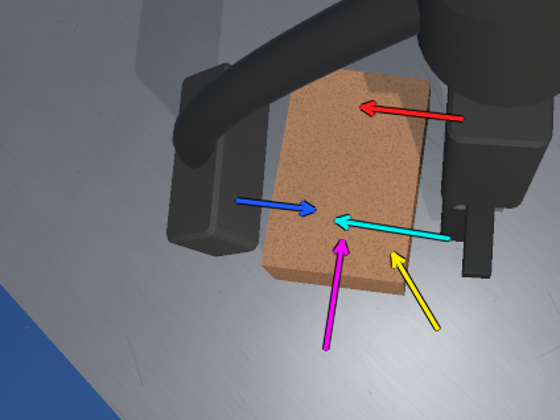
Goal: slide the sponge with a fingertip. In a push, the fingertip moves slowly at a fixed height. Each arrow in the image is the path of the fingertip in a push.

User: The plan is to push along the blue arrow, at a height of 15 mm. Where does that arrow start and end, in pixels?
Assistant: From [237, 200] to [312, 209]

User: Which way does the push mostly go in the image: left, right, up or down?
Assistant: right

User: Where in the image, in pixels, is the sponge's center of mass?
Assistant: [351, 181]

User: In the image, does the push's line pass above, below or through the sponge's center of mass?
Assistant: Below it

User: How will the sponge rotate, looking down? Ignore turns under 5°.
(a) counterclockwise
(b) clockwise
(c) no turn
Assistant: a
